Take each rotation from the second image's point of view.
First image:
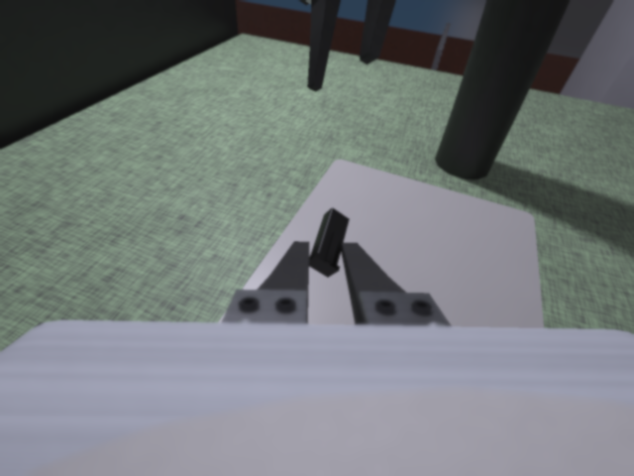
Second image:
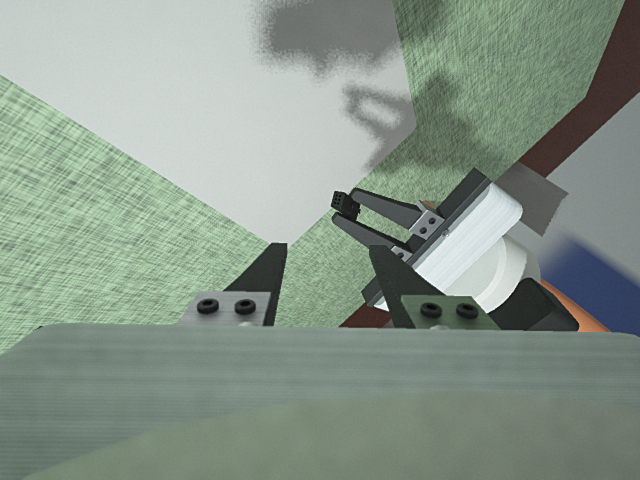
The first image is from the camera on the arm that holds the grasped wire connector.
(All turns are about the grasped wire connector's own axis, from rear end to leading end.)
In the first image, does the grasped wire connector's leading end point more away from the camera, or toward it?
Away

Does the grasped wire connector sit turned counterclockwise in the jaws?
Yes
